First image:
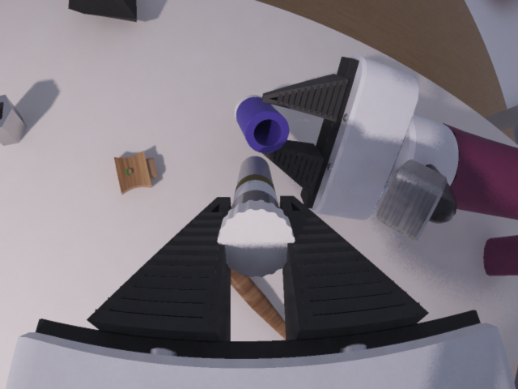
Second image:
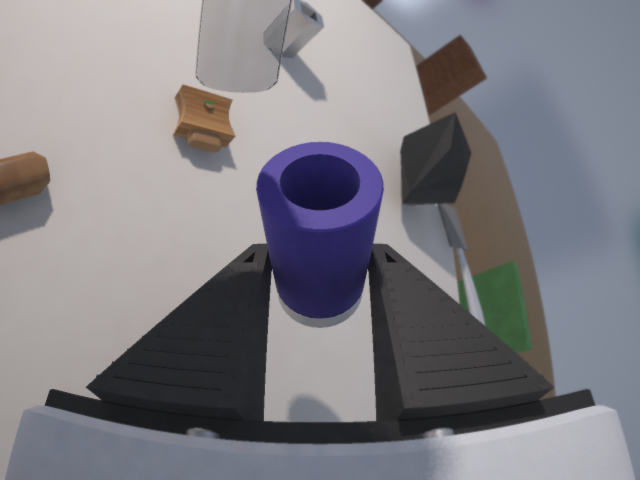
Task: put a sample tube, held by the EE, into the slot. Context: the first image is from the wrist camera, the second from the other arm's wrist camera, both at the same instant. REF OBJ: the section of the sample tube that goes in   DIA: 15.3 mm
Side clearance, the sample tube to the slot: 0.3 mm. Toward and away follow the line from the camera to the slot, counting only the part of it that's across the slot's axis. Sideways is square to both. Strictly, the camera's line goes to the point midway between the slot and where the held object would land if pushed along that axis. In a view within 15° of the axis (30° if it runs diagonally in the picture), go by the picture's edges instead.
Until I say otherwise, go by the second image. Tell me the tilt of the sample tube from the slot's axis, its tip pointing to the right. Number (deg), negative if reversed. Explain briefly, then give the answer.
Tip at (236, 81)
10 mm back along its center line: (242, 29)
If it were straight, that would be at (228, 32)
The difference has a component of 13.2 px to the right
At about 5.8 px/mm, that's 13.2 / 5.8 = 2.3 mm
Its rear end leans asin(2.3 / 10) = 13° that way, so its tip points to the left
Answer: -13
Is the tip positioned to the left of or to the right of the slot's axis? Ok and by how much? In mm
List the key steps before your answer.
Tip at (236, 81), slot at (319, 180)
Gap along the axis ≈ 18.2 mm
Pushed straight in, it lands at (248, 155)
Its miss has a component of 68.4 px to the left
Scale that way ≈ 4.85 px/mm
Offset = 68.4 / 4.85 = 14.1 mm
Answer: 14.1 mm left
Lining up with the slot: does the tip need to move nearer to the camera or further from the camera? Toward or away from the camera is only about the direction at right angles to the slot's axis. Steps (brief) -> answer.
The second image: tip at (236, 81), slot at (319, 180)
The first image: tip at (254, 170), slot at (267, 132)
Let g be the gap along the axis, d the offset away from the second image's camera, and s the offset to the right in the second image
s ≈ -14.1 mm
In the second image it looks 18.7 mm out along the axis: 0.72 g + 0.69 d + 0.1 s = 18.7
In the first image it looks 11.5 mm out along the axis: 0.4 g - 0.58 d - 0.71 s = 11.5
Solving: g = 18.3 mm, d = 10.1 mm
Answer: Nearer
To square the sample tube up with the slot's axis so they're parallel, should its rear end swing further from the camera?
No
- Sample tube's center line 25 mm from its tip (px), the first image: (255, 182)
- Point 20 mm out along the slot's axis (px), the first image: (277, 145)
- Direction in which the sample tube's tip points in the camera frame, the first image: [-0.02, -0.30, 0.95]
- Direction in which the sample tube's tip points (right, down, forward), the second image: [-0.20, 0.75, 0.63]
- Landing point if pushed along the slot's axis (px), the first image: (248, 156)
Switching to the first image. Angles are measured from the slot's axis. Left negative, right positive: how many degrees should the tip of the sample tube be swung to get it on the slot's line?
-3°
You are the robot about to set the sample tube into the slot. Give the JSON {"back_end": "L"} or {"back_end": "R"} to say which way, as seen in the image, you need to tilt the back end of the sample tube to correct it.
{"back_end": "R"}
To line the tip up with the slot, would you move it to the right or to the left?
Right
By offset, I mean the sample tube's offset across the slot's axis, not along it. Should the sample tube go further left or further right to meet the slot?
right
